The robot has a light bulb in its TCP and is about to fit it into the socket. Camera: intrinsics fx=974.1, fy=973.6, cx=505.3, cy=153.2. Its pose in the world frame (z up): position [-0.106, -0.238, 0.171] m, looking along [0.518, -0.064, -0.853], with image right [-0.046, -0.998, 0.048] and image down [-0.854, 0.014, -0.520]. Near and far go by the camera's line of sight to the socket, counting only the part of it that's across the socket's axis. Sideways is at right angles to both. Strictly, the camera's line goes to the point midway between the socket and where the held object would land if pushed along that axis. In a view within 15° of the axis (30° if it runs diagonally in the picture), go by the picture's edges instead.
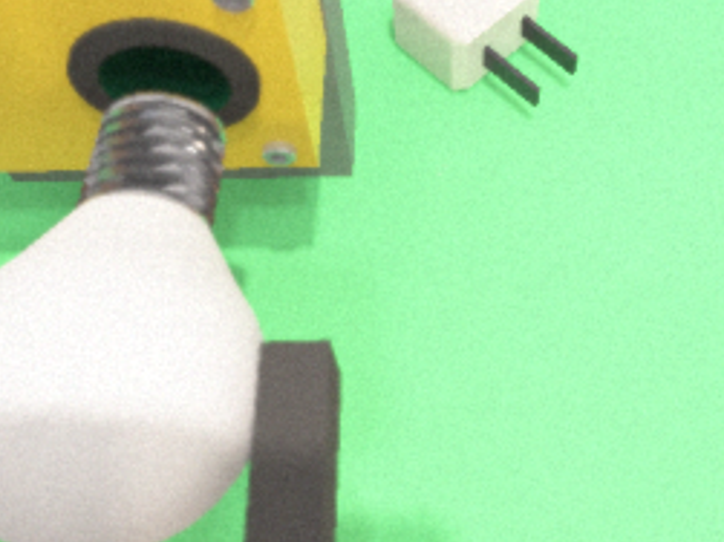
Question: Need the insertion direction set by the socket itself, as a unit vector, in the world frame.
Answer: [1.00, 0.00, 0.00]
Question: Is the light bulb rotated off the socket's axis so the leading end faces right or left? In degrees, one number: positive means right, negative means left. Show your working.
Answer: Leading end at [165, 130]
50 mm back along its center line: [84, 493]
If it were straight, that would be at [104, 508]
The difference has a component of 22.9 px left
At about 9.88 px/mm, that's 22.9 / 9.88 = 2.3 mm
Its rear end leans asin(2.3 / 50) = 3° that way, so its leading end points right
Answer: 3
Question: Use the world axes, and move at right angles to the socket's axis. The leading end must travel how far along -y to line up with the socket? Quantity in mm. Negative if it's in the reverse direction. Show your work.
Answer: Move right ≈ -1.0 mm, along [0.00, -0.95, -0.32]
Move to the far side ≈ 0.3 mm, along [0.00, 0.32, -0.95]
y: -1.0 × -0.95 + 0.3 × 0.32 = 1.0 mm
Answer: -1.0
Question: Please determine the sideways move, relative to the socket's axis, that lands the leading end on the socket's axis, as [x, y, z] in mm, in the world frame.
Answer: [0.0, 1.0, 0.0]
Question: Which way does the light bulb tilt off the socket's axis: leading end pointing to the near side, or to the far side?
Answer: far side
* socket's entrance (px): [165, 84]
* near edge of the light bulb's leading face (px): [171, 94]
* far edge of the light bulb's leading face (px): [159, 162]
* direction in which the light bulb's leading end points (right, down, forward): [-0.04, -0.79, 0.62]
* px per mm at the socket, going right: 7.5
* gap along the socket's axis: 7.7 mm
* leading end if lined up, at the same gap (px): [158, 130]
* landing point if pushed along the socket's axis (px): [173, 84]
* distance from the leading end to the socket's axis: 1.0 mm
